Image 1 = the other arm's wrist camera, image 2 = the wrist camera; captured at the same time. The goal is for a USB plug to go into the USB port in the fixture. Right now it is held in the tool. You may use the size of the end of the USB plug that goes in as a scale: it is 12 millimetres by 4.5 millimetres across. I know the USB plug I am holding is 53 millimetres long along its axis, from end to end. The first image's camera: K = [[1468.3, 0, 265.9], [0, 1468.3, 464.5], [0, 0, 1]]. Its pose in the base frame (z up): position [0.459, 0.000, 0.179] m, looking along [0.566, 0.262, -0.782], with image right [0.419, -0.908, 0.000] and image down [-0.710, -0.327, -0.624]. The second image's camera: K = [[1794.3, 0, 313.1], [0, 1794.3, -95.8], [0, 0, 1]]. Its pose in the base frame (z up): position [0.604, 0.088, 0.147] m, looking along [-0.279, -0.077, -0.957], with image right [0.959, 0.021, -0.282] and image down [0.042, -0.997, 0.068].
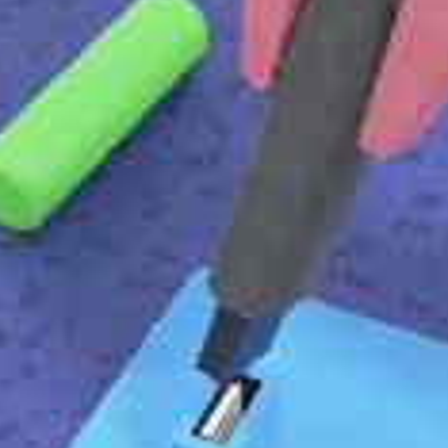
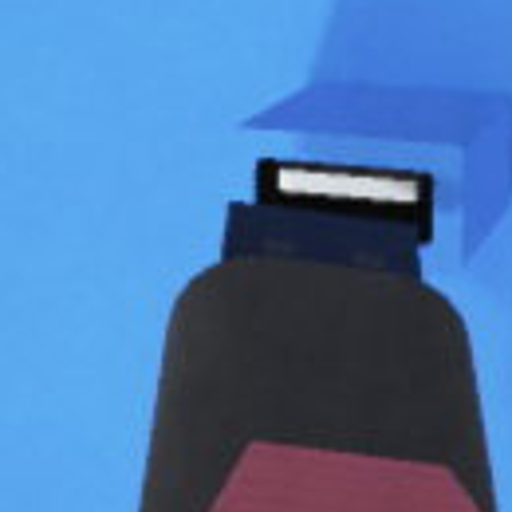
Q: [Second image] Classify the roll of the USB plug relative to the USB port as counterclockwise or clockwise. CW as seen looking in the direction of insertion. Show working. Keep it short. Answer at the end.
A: Across its tip, its midline runs from (223, 230) to (411, 255)
Matched to the USB port, that would run from (222, 243) to (413, 242)
So it's rolled about 9° clockwise
Answer: clockwise
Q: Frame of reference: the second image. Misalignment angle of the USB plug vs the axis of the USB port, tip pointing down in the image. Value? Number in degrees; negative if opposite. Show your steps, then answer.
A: Tip at (317, 242)
20 mm back along its center line: (318, 420)
If it were straight, that would be at (211, 337)
The difference has a component of 80.8 px down in the image
At about 18.68 px/mm, that's 80.8 / 18.68 = 4.3 mm
Its tail end leans asin(4.3 / 20) = 12° that way, so its tip points up in the image
Answer: -12
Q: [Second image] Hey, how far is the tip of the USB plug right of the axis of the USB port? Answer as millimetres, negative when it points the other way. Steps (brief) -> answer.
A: Tip at (317, 242), USB port at (342, 201)
Gap along the axis ≈ 8.8 mm
Pushed straight in, it lands at (354, 210)
Its miss has a component of 11.5 px right
Scale that way ≈ 14.27 px/mm
Offset = 11.5 / 14.27 = 0.8 mm
Answer: +0.8
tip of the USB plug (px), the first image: (232, 359)
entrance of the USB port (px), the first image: (227, 407)
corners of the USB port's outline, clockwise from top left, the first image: (230, 369), (264, 381), (224, 447), (188, 434)
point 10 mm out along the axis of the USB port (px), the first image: (225, 356)
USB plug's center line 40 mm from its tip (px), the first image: (338, 87)
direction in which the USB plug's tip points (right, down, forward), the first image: [-0.31, 0.71, 0.63]
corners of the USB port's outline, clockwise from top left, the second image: (255, 156), (434, 172), (432, 247), (253, 229)
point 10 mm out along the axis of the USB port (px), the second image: (300, 237)
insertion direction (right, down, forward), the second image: [0.28, -0.07, 0.96]
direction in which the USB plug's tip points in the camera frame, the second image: [0.00, -0.29, 0.96]
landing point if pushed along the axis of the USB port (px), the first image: (233, 404)
